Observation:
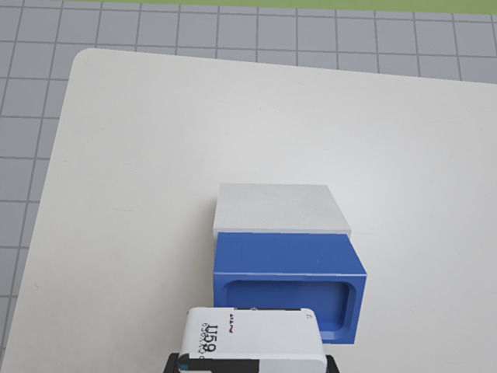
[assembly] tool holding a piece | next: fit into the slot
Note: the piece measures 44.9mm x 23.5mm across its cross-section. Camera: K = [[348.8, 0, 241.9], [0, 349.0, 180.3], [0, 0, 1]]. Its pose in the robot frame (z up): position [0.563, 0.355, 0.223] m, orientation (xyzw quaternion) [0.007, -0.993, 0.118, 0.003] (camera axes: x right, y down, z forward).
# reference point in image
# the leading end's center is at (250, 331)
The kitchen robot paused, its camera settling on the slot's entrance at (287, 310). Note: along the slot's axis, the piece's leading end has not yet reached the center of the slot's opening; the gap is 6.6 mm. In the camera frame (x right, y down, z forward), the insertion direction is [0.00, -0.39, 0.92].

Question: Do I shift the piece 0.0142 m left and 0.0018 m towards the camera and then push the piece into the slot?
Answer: No. That move goes the wrong way. Shift the piece 0.0142 m right and 0.0018 m towards the camera. Then slide it straight in.
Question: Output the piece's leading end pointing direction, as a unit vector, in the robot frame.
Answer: [0.00, -0.60, -0.80]
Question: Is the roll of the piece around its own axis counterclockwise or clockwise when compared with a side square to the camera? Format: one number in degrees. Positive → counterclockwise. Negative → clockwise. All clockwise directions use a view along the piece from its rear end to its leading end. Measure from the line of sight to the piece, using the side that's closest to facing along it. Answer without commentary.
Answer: -3
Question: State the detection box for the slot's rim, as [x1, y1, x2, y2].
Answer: [226, 284, 352, 335]
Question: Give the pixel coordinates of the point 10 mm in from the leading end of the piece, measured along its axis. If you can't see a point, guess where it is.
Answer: (251, 354)
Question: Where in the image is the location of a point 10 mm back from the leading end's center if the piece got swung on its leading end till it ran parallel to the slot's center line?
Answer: (251, 354)
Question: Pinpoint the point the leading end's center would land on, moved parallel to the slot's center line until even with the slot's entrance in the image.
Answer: (250, 317)
